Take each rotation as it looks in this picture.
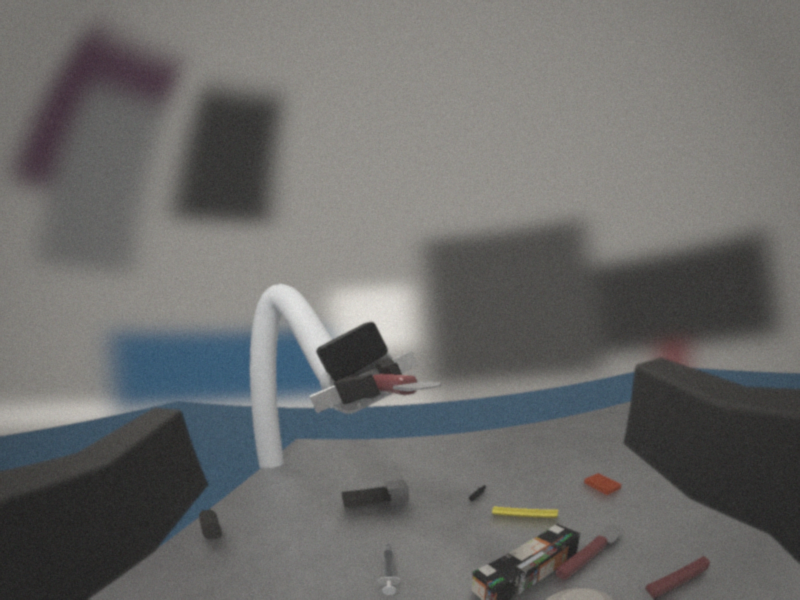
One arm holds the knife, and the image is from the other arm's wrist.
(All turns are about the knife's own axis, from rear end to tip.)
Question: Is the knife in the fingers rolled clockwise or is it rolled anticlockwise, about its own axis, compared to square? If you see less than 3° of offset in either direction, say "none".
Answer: Clockwise
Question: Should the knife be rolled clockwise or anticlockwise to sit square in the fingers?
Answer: Anticlockwise
